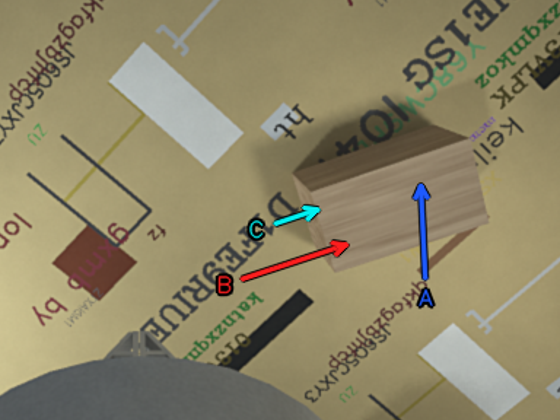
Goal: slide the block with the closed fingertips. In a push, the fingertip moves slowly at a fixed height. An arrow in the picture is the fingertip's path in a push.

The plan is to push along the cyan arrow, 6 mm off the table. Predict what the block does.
It slides along with almost no turn.
